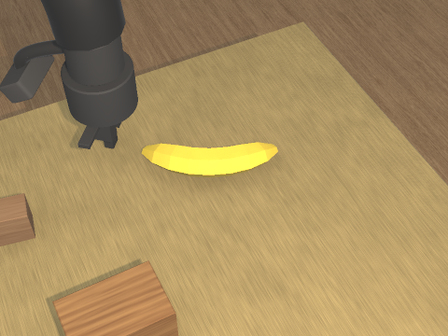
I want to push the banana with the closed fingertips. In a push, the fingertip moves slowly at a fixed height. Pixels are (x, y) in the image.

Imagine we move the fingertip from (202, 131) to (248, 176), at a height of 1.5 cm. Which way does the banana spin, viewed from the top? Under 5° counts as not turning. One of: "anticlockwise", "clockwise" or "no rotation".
clockwise
